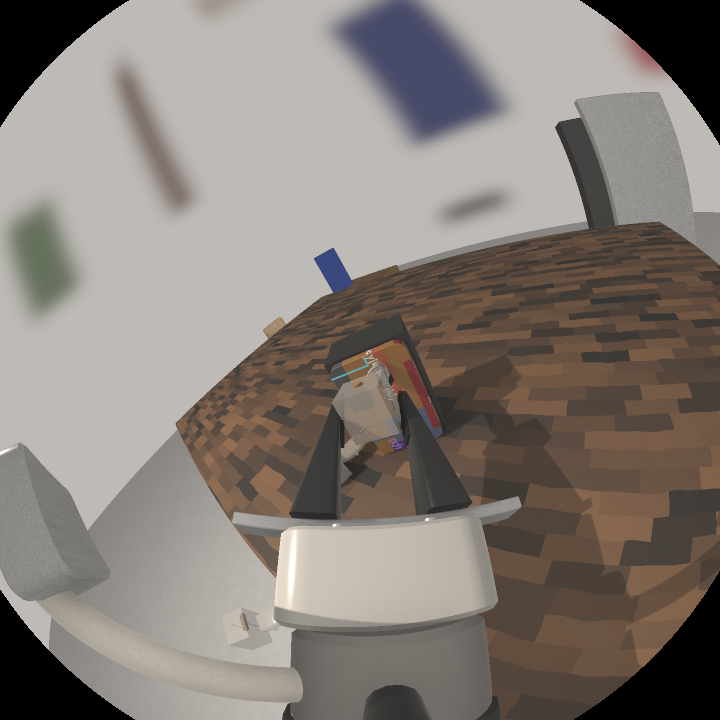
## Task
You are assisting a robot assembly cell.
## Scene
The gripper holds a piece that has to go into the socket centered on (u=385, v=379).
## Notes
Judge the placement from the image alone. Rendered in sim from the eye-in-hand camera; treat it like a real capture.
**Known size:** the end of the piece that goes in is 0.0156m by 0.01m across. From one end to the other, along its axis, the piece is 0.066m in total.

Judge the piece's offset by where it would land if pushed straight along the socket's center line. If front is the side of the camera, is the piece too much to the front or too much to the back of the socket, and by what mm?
Too much to the front, 9.7 mm.

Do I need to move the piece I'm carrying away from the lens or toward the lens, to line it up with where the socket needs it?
I need to move it away from the lens.

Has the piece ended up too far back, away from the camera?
No

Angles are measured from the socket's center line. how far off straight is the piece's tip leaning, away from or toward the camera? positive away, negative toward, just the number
+10.3°

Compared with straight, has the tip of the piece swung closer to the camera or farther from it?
farther

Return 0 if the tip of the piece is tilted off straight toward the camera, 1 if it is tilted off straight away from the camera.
1

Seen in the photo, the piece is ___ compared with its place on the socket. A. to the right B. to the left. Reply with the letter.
B

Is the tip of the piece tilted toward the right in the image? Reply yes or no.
yes

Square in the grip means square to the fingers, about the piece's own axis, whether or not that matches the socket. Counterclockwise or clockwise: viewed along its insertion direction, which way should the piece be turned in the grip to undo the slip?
It should be turned clockwise in the grip.

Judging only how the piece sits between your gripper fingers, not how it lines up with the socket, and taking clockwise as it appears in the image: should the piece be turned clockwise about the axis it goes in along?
Yes
